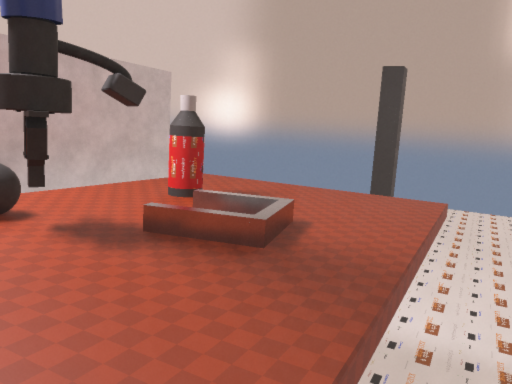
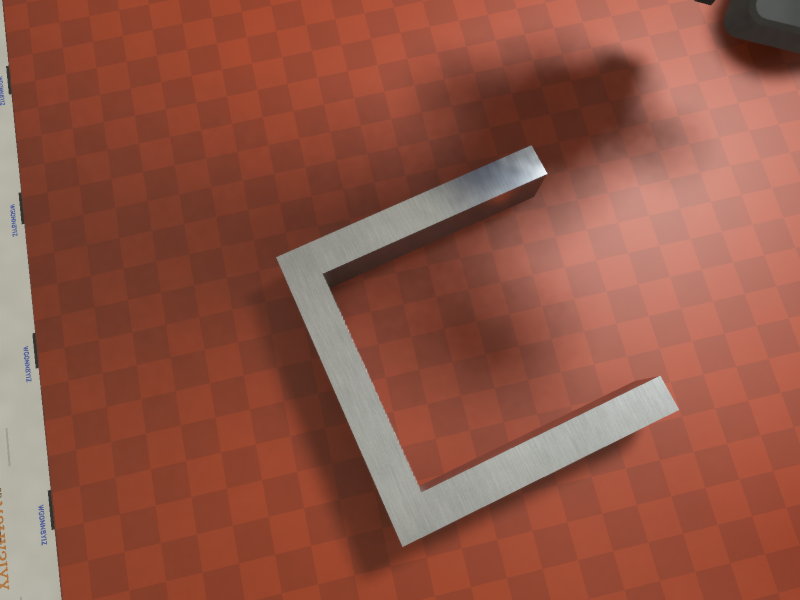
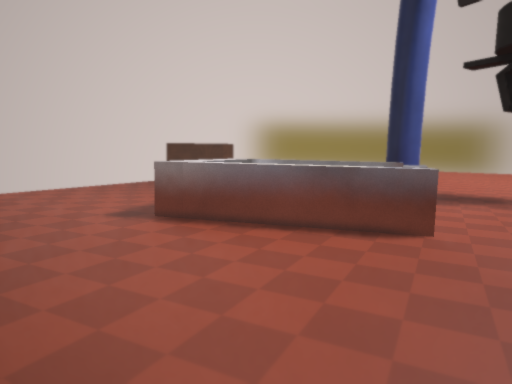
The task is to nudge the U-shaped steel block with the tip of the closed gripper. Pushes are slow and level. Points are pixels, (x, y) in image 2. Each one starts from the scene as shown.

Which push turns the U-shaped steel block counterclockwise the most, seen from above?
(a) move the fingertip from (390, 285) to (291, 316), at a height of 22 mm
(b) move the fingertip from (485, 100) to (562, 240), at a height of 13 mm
(a)

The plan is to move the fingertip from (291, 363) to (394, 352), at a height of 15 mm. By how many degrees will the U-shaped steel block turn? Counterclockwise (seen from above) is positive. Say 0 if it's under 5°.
0

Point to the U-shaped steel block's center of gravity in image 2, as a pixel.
(436, 350)

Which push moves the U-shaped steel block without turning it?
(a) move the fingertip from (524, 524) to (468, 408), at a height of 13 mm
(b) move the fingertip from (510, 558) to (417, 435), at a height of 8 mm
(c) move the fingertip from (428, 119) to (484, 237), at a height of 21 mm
(a)
